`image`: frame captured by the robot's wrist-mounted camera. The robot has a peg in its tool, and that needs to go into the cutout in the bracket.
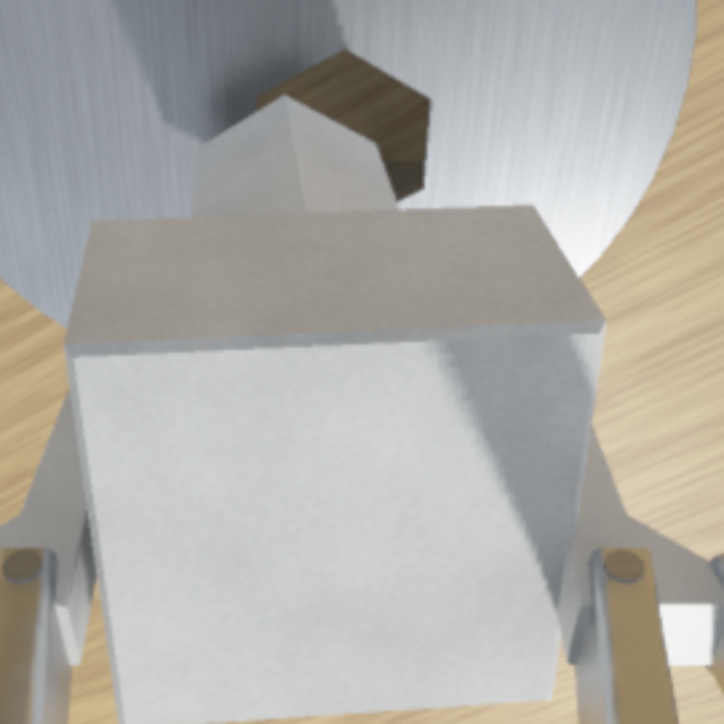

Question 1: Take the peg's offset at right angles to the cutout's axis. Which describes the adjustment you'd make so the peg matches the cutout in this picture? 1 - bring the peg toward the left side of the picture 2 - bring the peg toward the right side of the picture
2

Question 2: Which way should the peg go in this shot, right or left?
It should go right.

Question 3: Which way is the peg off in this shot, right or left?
It's off to the left.

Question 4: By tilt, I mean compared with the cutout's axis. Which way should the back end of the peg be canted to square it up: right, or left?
It should be canted left.

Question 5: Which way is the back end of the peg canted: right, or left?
It's canted right.

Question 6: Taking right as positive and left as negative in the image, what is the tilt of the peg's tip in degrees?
-5°

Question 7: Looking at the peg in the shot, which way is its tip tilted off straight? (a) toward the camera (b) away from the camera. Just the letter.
b

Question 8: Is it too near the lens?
No
